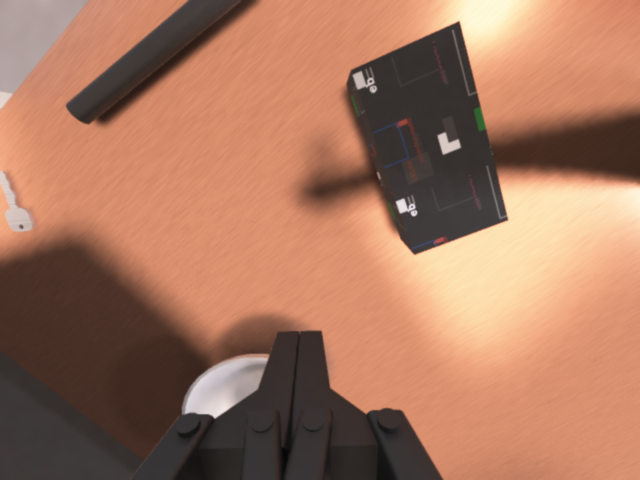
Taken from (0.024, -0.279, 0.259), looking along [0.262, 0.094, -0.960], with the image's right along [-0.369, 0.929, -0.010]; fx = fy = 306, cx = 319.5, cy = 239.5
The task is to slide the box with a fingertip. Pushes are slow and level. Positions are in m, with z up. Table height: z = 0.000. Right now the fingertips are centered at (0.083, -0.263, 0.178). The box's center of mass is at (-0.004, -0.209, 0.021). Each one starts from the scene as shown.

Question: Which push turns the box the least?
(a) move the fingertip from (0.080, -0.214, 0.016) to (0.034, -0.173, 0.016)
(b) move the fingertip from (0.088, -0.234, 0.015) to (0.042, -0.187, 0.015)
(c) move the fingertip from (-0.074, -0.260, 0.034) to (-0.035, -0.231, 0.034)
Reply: (c)

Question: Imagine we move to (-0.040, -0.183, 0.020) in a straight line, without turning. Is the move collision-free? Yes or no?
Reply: No

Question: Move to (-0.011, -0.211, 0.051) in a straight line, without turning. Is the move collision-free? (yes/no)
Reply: yes
